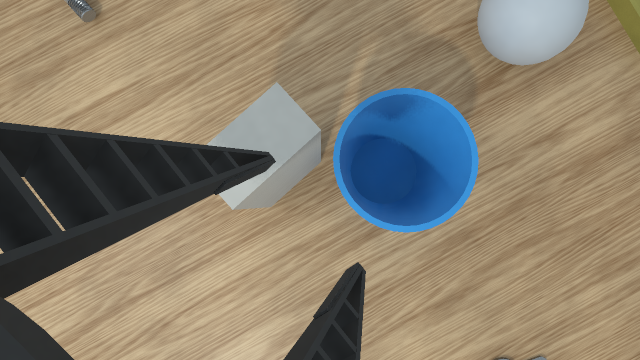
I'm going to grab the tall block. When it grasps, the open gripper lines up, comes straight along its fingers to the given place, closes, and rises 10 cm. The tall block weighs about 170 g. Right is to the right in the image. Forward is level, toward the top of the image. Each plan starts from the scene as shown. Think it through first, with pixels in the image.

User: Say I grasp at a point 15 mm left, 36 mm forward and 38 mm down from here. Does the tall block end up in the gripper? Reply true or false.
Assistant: Open fingertips: [250, 100] and [313, 177]
Their height above the table: 110 mm
Way in: clear.
The fingers overlap it by 23 mm from their tips.
Width at the pads: 28 mm
Once gripped, the pads press on it head-on.
Weight: about 170 g
Center of mass: [273, 161]
The pads can hold that.
Answer: true

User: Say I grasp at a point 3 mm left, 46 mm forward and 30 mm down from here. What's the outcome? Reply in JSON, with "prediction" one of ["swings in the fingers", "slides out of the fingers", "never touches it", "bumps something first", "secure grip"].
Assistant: Open fingertips: [273, 73] and [340, 153]
Their height above the table: 118 mm
Way in: clear.
The fingers overlap it by 14 mm from their tips.
Width at the pads: 28 mm
Once gripped, the pads press on it head-on.
Weight: about 170 g
Center of mass: [273, 161]
The pads can hold that.
Answer: {"prediction": "secure grip"}

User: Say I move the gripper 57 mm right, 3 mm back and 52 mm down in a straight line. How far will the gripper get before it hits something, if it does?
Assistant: Path of the gripper's tip: [311, 215] to [426, 219]
Height above the table: 148 mm to 95 mm
Nothing is in the way.
Answer: All the way

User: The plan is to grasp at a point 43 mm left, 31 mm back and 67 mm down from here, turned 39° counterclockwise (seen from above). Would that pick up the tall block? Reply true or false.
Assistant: Open fingertips: [192, 259] and [278, 277]
Their height above the table: 81 mm
Way in: clear.
Between the pads: nothing. They close 36 mm to the side of it.
Answer: false

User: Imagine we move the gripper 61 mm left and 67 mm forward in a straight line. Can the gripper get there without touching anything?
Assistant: Path of the gripper's tip: [311, 215] to [153, 41]
Height above the table: 148 mm to 148 mm
Nothing is in the way.
Answer: Yes

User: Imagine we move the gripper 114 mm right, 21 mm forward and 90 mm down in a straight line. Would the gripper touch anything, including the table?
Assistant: Path of the gripper's tip: [311, 215] to [503, 175]
Height above the table: 148 mm to 58 mm
After 126 mm, a finger hits the cup at [462, 143].
Answer: Yes

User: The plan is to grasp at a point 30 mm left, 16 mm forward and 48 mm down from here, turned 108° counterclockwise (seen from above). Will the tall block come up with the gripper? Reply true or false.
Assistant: Open fingertips: [226, 220] and [279, 139]
Their height above the table: 99 mm
Way in: a finger hits the tall block at [309, 140].
Answer: false

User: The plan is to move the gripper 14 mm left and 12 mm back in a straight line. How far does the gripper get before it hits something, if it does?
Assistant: Path of the gripper's tip: [311, 215] to [274, 247]
Height above the table: 148 mm to 148 mm
Nothing is in the way.
Answer: All the way
